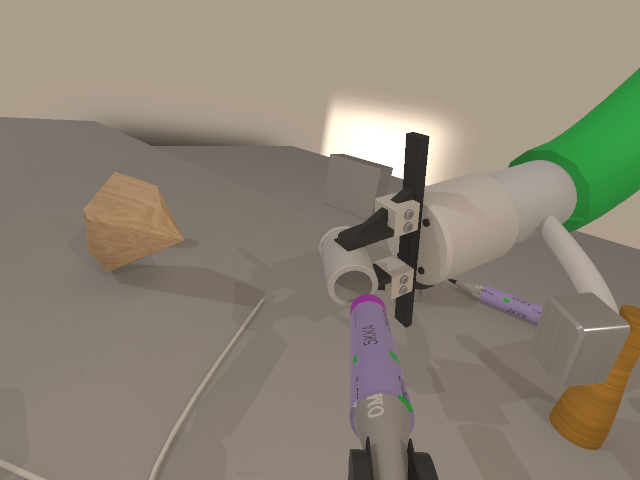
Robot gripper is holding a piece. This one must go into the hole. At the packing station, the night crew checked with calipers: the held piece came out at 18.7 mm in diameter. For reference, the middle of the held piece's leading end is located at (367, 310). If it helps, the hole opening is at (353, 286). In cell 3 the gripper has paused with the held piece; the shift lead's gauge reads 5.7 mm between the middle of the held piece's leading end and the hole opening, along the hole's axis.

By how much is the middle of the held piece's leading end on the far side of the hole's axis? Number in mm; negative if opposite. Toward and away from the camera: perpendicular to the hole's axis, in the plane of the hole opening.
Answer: +13

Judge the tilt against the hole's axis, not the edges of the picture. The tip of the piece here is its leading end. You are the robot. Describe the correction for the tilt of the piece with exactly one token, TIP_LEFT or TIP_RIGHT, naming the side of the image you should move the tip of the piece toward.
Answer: TIP_LEFT

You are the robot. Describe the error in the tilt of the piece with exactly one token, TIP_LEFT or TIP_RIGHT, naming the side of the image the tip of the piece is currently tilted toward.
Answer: TIP_RIGHT

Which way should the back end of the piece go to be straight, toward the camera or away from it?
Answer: Away from the camera, by 20°.

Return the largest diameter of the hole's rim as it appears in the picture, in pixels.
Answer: 39 px

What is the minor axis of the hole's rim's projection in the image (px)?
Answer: 31 px

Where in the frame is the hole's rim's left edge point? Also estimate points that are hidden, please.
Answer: (334, 292)

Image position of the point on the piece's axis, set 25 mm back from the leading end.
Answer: (370, 330)

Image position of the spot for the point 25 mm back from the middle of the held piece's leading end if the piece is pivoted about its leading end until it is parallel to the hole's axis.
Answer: (378, 345)

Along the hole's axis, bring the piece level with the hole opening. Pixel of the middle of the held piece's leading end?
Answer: (365, 303)
